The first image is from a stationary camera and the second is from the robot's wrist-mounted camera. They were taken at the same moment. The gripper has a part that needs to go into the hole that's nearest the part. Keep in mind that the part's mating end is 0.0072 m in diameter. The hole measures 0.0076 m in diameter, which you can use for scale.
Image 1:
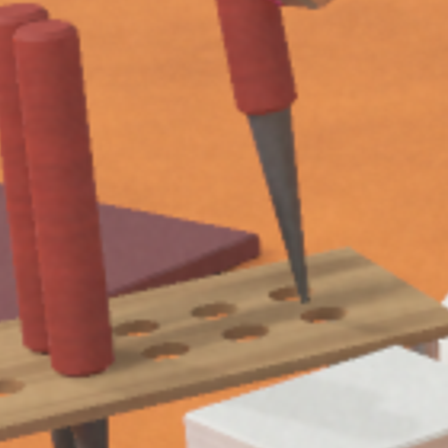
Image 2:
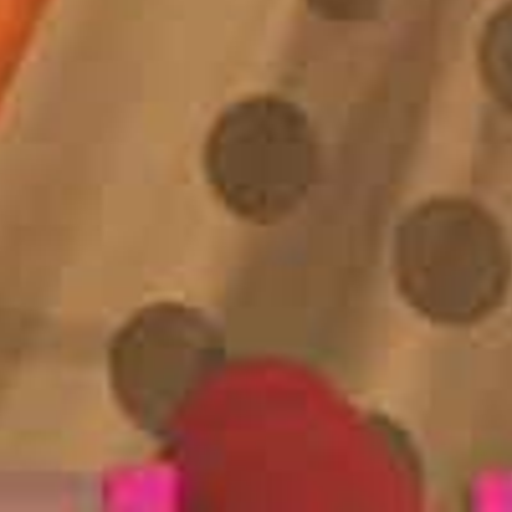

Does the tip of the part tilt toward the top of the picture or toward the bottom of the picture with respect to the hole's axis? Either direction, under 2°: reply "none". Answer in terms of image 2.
none

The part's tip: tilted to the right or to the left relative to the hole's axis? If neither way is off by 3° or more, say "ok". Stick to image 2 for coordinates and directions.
left

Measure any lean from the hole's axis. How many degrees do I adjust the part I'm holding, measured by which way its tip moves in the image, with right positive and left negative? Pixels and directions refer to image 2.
6°

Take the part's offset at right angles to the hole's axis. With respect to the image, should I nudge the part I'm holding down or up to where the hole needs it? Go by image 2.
down
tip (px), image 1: (305, 301)
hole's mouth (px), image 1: (324, 314)
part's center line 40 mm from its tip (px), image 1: (258, 59)
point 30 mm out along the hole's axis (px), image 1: (306, 133)
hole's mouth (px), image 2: (167, 370)
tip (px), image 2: (212, 360)
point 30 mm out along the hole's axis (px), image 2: (132, 494)
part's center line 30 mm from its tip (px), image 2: (256, 463)
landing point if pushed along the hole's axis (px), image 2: (213, 353)
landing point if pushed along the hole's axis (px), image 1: (306, 314)

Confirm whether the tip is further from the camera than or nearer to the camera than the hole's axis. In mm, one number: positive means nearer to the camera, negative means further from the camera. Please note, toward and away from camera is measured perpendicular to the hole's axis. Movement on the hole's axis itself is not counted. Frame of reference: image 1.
-1.3
